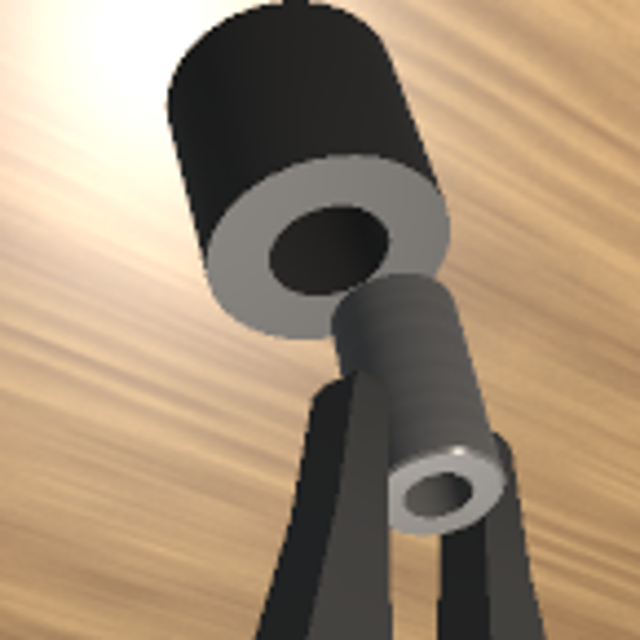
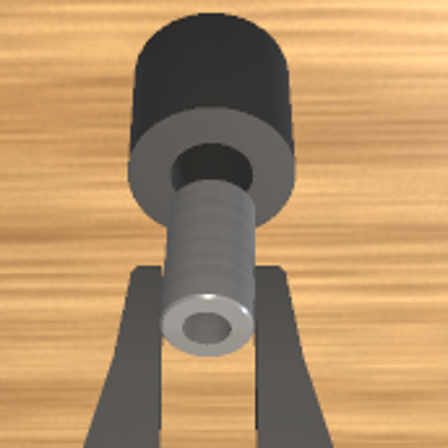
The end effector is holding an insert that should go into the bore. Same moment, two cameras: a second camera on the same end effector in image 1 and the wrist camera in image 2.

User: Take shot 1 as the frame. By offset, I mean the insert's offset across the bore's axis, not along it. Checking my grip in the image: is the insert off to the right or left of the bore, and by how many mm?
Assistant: Right, 3.1 mm
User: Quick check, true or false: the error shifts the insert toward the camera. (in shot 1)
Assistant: True
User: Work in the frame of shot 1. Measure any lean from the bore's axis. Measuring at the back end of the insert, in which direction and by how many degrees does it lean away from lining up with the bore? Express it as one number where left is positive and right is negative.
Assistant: +3°
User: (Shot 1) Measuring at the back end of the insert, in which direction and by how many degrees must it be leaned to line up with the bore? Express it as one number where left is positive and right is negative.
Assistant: -3°
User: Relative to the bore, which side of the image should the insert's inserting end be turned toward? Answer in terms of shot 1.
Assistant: Left
